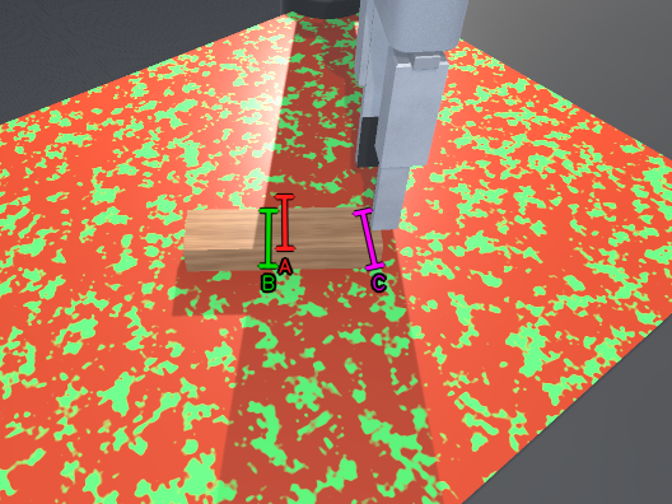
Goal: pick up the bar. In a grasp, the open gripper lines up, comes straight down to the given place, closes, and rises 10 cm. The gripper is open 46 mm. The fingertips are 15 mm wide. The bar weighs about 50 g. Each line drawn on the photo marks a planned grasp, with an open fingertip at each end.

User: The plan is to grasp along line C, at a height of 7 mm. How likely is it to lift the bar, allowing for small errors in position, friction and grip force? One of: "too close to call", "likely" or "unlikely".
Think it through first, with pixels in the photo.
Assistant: Open fingertips: [362, 212] and [374, 266]
Way in: clear.
The fingers overlap it by 14 mm from their tips.
Width at the pads: 32 mm
Once gripped, the pads press on it head-on.
Weight: about 50 g
Center of mass: [282, 238], 56 mm horizontally from the middle of where it's gripped
The pads can hold that.
Answer: likely
